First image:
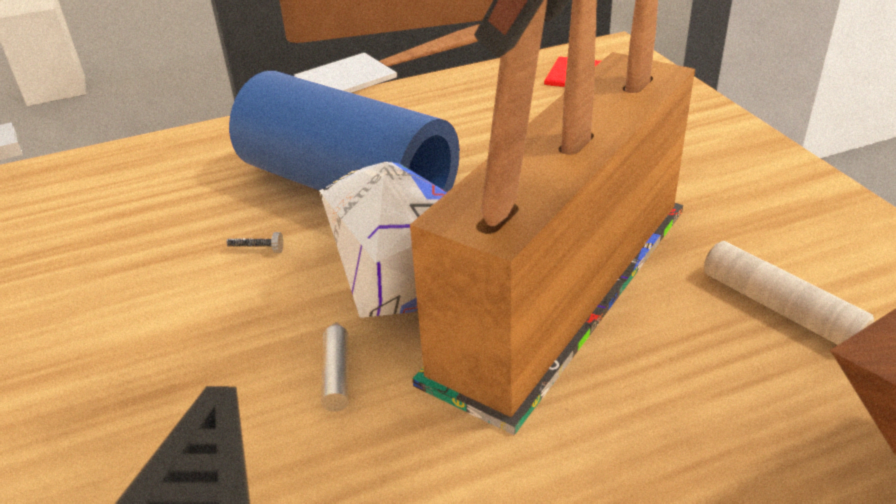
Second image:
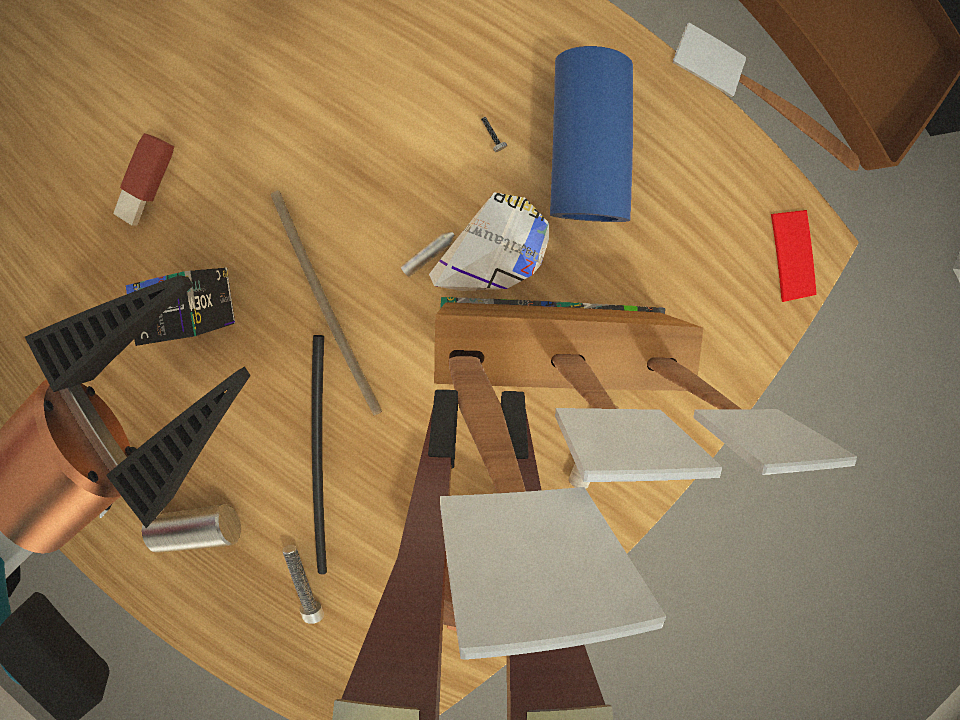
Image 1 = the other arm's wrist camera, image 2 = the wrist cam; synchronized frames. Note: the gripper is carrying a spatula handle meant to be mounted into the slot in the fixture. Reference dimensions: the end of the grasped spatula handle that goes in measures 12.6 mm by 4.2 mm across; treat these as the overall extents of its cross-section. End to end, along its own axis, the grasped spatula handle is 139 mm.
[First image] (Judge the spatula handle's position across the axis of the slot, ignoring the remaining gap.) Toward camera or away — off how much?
1.6 mm toward the camera.

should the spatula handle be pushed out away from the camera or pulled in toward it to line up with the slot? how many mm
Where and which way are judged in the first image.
pushed out away from the camera, 1.6 mm

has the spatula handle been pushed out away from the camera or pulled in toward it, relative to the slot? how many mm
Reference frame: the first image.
pulled in toward the camera, 1.6 mm

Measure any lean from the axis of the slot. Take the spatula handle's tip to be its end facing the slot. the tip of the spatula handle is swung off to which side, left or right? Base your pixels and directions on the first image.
left

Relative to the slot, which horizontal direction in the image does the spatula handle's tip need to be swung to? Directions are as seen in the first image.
Right

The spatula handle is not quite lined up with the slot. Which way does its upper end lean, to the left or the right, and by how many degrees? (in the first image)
To the right, 8°

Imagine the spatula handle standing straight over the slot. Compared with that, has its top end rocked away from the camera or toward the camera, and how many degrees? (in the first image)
Away from the camera, 5 degrees.

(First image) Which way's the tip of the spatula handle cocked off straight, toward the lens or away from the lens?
Toward
